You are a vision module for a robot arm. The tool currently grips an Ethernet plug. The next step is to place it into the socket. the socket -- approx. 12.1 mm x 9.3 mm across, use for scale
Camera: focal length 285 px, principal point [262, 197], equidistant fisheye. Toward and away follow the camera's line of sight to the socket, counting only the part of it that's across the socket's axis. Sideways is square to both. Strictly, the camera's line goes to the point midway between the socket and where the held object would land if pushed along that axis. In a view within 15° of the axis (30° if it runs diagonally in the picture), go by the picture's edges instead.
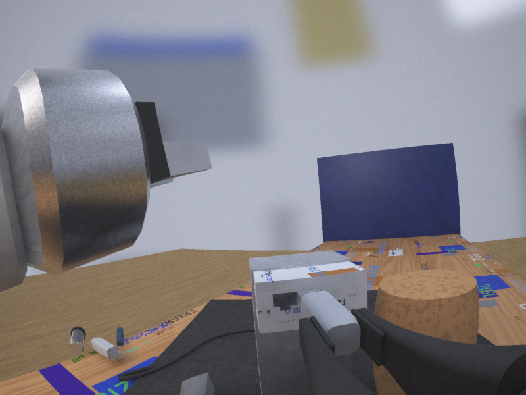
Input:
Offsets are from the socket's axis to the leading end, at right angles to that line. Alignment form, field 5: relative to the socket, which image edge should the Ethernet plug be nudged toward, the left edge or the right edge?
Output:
Left edge
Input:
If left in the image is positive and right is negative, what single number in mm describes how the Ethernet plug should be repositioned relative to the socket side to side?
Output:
+10.9 mm
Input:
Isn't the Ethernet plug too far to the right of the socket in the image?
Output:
Yes
